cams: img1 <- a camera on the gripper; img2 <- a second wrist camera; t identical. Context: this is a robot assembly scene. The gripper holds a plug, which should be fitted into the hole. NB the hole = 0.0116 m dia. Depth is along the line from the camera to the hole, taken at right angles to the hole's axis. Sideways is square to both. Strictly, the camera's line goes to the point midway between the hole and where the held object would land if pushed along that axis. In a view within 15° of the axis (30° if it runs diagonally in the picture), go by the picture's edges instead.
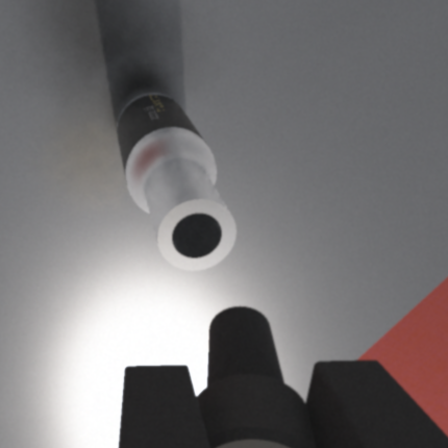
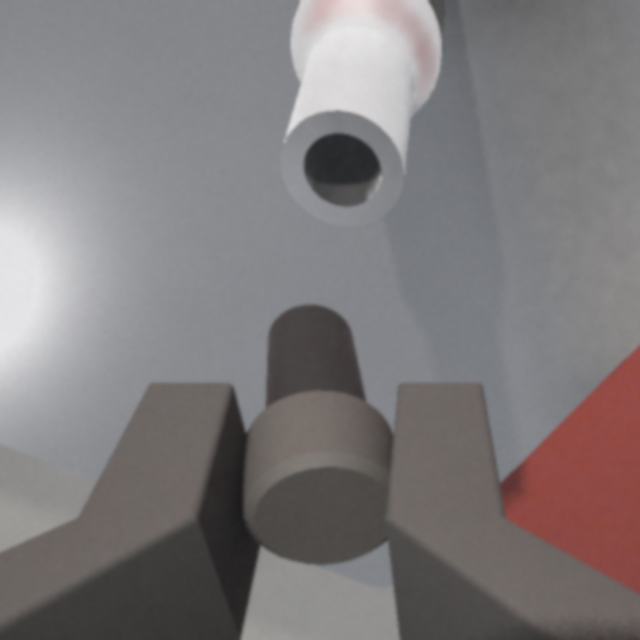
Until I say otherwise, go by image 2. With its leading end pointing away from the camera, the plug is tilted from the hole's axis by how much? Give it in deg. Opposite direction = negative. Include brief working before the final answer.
If it were straight, the plug would be seen about 39° from end-on
It's seen about 35° from end-on
Its rear end leans 39 - 35 = 4° closer to the camera, so its leading end points farther from the camera
Answer: +4
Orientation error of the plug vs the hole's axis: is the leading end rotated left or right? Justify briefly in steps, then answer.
Leading end at (310, 340)
30 mm back along its center line: (326, 517)
If it were straight, that would be at (273, 529)
The difference has a component of 49.0 px right
At about 10.26 px/mm, that's 49.0 / 10.26 = 4.8 mm
Its rear end leans asin(4.8 / 30) = 9° that way, so its leading end points left
Answer: left
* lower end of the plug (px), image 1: (239, 330)
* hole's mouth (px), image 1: (196, 236)
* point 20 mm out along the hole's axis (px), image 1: (214, 278)
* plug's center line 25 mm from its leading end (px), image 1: (251, 446)
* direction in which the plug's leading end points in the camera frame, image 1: [0.16, -0.51, 0.84]
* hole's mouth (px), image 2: (342, 171)
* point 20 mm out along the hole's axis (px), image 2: (327, 245)
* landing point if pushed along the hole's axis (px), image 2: (343, 176)
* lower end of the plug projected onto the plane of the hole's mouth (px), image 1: (197, 232)
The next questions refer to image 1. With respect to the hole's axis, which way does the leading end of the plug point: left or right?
right
